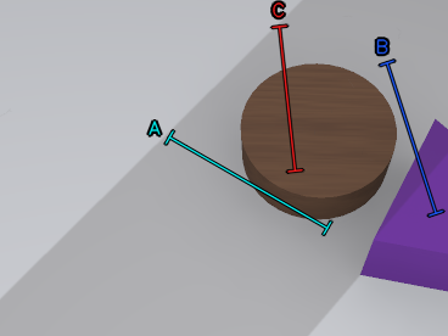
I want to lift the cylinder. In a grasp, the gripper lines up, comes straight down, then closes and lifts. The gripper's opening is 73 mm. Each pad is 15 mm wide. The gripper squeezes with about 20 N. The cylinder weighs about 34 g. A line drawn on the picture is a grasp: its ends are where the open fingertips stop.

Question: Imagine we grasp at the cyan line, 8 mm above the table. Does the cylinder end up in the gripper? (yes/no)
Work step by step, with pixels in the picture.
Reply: Open fingertips: [169, 137] and [327, 228]
Way in: clear.
The fingers overlap it by 12 mm from their tips.
They only catch its edge, so the first finger pushes it aside.
Answer: no
